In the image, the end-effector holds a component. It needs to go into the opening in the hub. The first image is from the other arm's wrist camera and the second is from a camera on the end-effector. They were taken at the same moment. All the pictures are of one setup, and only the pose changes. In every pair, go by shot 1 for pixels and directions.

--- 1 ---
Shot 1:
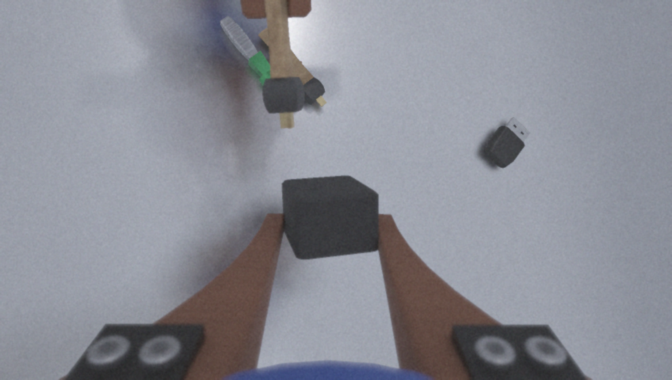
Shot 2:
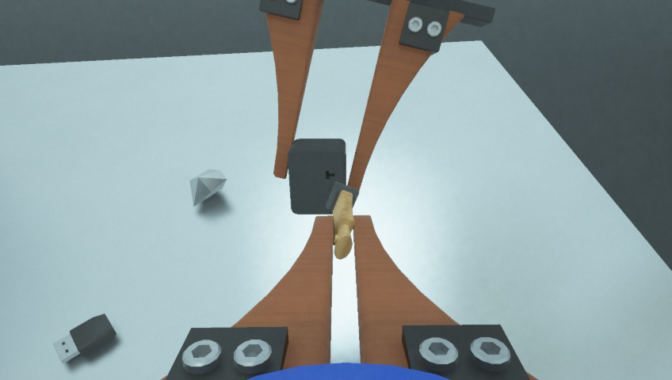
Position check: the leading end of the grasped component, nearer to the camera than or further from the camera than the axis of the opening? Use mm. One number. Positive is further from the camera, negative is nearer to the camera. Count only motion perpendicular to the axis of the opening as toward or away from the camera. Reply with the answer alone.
-1

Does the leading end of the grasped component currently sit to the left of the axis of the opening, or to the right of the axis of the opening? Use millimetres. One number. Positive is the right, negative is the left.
-6

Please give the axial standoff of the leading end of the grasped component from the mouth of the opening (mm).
19

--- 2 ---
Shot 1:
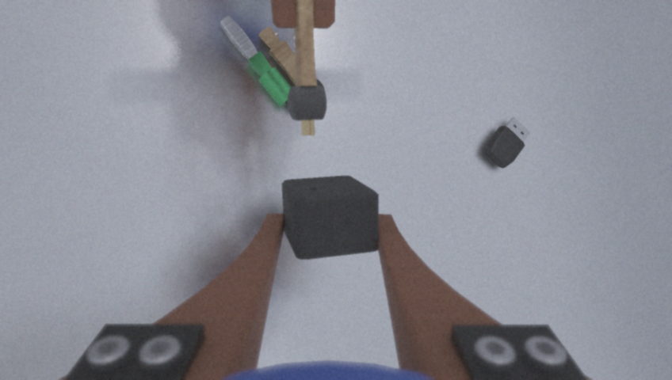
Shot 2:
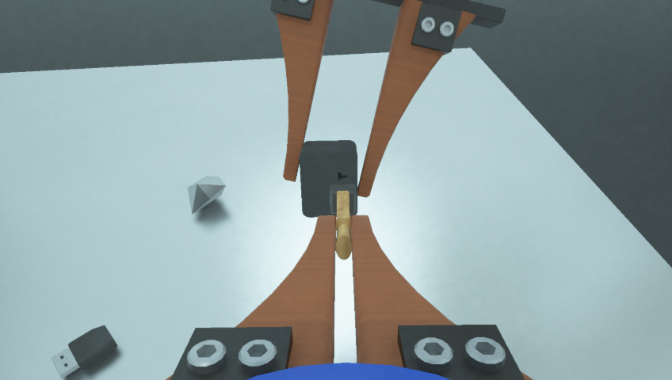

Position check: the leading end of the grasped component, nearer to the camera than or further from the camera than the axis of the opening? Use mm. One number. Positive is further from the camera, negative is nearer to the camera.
0

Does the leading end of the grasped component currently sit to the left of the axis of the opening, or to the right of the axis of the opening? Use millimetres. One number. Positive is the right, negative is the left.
0

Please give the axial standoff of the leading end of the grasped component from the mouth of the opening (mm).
16

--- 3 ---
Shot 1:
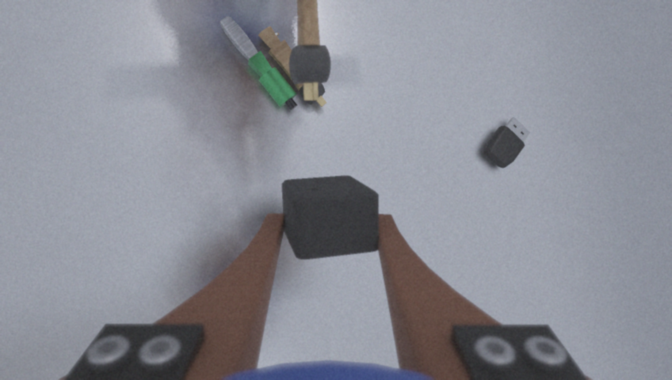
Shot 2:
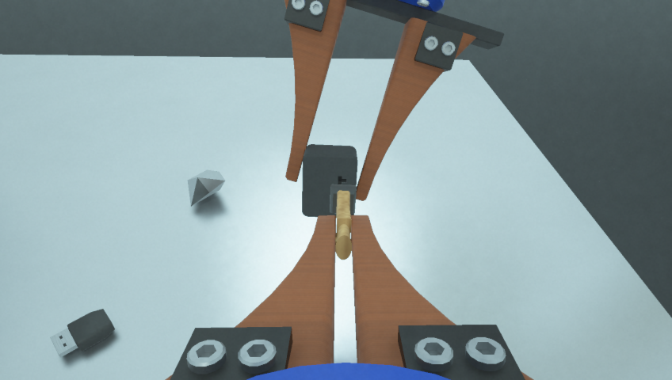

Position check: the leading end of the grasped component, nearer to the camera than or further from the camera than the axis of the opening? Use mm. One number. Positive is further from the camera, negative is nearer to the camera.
-5

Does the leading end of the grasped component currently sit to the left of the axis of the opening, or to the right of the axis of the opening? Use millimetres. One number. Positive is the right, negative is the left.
1

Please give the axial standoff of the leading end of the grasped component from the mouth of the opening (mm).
27

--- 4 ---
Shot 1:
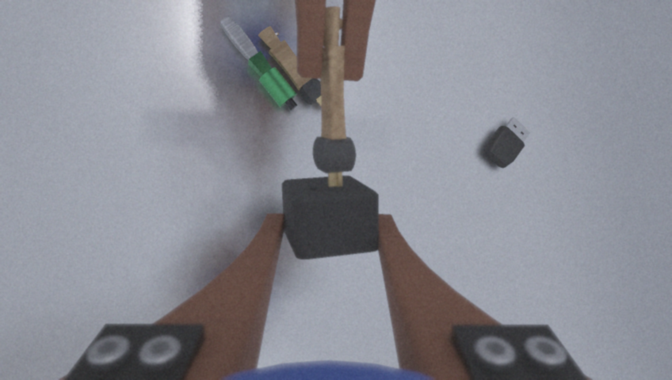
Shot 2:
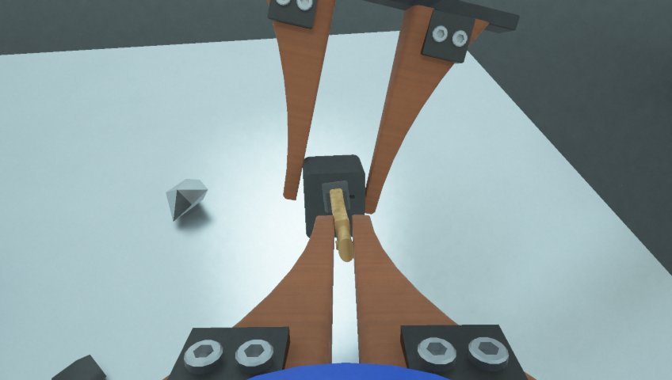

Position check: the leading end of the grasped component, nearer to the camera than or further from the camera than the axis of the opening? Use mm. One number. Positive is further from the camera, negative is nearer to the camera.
-4

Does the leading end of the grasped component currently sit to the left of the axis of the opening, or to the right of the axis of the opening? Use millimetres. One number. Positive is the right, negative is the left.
7

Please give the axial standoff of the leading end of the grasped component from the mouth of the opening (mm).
2
